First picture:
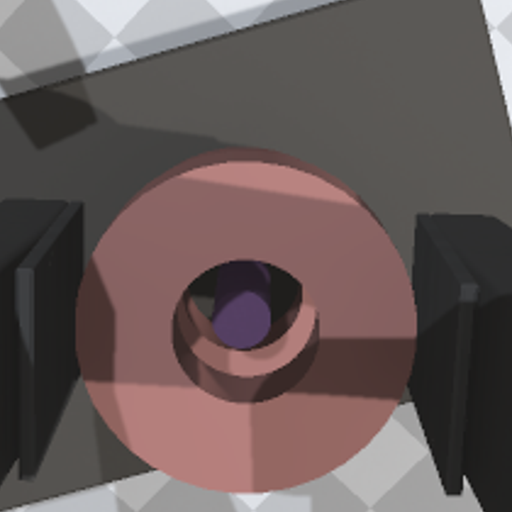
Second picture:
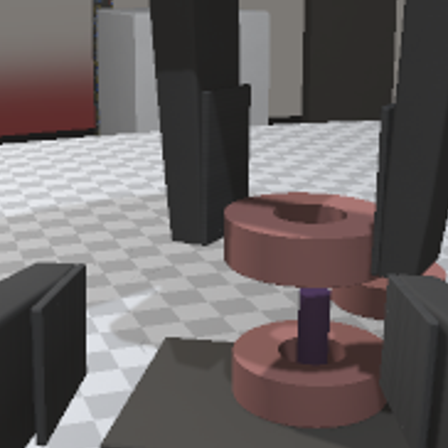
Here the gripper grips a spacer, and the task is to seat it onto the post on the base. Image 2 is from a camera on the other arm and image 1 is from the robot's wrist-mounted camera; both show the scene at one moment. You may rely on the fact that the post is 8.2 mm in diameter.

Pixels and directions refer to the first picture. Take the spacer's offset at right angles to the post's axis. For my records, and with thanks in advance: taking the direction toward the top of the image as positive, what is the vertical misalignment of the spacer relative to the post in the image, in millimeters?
+4 mm

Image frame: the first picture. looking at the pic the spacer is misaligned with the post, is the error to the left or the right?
to the right

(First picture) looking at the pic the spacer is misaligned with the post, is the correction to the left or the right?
to the left

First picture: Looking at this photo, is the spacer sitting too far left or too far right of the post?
It's sitting too far right.
